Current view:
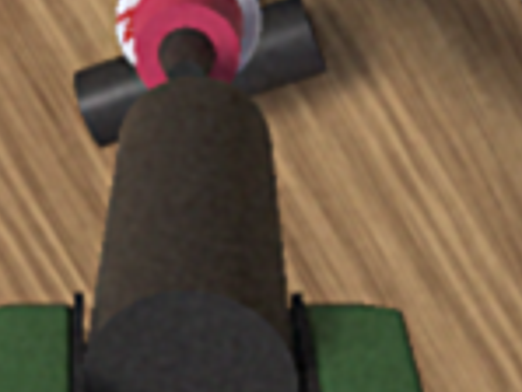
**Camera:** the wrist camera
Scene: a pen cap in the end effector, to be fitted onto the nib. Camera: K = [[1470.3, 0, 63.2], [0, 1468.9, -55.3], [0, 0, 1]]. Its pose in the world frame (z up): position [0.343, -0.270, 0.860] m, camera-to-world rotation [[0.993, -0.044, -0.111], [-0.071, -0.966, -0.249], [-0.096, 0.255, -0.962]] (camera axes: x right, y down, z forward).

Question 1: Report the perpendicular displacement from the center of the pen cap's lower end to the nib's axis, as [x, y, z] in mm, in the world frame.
[-1.0, 3.3, 0.0]

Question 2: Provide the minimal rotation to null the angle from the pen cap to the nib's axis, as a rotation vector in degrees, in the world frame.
[0, 0, 0]

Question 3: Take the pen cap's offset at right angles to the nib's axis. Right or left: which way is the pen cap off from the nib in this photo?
It's off to the right.

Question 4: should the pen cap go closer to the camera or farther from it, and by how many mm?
closer to the camera, 3.2 mm

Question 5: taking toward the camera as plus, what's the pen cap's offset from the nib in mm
-3.2 mm

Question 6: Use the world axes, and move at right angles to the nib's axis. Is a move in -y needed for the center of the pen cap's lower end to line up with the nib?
No

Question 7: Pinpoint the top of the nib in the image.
(185, 77)

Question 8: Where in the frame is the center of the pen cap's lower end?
(195, 147)

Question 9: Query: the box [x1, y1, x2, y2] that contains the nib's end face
[167, 60, 204, 95]

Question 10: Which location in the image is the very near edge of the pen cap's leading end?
(197, 75)

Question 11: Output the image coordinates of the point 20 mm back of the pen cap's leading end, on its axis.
(192, 229)

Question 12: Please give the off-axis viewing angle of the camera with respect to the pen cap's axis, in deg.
23

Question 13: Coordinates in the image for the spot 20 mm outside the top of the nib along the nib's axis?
(182, 144)

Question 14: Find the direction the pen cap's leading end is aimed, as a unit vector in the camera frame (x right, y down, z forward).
[0.10, -0.26, 0.96]

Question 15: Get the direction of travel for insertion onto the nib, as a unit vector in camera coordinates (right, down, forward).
[0.10, -0.26, 0.96]

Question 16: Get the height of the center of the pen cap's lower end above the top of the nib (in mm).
13.0

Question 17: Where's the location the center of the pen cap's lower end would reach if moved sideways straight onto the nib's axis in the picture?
(183, 119)

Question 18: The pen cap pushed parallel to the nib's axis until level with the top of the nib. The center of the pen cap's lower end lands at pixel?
(196, 104)

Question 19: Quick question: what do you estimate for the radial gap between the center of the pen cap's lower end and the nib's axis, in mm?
3.4
